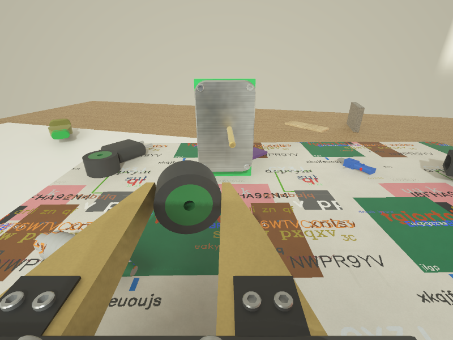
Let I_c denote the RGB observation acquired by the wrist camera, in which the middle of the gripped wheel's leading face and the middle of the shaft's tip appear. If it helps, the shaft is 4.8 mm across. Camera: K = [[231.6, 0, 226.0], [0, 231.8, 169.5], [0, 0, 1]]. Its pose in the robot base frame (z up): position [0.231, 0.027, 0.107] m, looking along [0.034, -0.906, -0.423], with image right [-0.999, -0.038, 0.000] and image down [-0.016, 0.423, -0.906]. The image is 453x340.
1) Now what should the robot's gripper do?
Tilt the gripped wheel's tail end 10 degrees left and 3 degrees away from the camera, pivoting on its leading end. Move the gripped wheel 27.7 mm right and 10.6 mm toward the camera. Then guide it straight on.
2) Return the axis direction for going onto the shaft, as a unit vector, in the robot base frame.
[0.07, -1.00, 0.00]
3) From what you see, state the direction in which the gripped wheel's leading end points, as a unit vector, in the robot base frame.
[0.24, -0.97, -0.04]
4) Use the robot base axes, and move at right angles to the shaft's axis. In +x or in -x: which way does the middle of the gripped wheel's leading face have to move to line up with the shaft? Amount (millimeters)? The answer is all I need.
-x, 28.2 mm
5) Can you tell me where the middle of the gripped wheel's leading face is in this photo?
(187, 187)
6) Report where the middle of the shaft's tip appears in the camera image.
(232, 145)
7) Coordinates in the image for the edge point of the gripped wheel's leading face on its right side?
(216, 186)
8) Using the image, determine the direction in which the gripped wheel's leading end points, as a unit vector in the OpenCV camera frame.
[-0.21, -0.38, 0.90]
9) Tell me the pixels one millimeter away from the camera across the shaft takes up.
1.3
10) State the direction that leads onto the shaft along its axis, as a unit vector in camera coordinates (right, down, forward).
[-0.04, -0.42, 0.91]
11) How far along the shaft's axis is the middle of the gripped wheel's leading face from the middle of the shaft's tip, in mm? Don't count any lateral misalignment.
47.1 mm
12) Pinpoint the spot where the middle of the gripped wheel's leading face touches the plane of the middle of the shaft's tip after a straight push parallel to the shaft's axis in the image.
(194, 156)
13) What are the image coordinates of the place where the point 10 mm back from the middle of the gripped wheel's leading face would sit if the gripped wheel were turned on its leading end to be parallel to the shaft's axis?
(185, 197)
